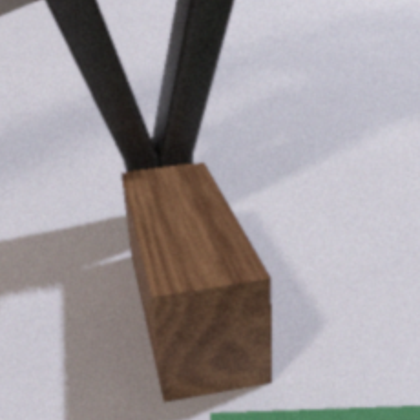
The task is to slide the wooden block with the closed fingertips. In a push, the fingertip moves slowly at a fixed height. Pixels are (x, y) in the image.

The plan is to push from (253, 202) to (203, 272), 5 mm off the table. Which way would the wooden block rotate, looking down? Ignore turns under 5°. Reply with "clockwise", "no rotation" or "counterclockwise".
counterclockwise
